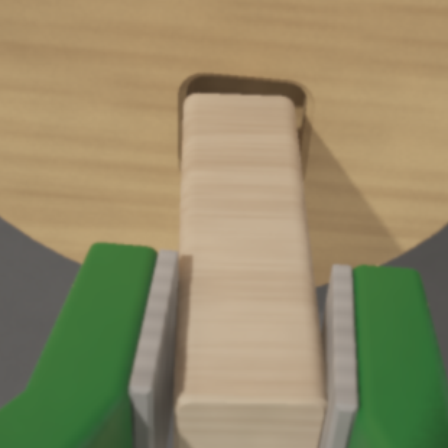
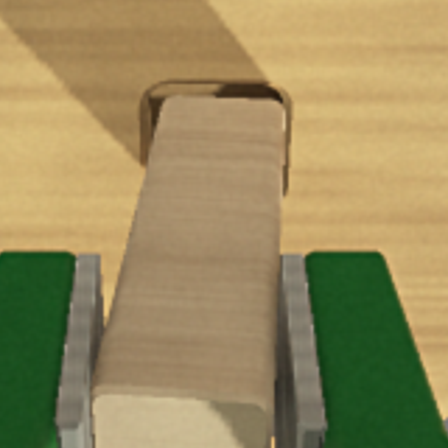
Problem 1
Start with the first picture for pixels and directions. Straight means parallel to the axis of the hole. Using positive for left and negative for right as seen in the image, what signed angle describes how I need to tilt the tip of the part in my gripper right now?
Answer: -5°
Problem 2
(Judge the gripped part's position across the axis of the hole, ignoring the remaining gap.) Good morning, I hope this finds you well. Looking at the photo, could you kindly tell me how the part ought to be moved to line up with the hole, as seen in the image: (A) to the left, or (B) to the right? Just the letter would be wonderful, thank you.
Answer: B
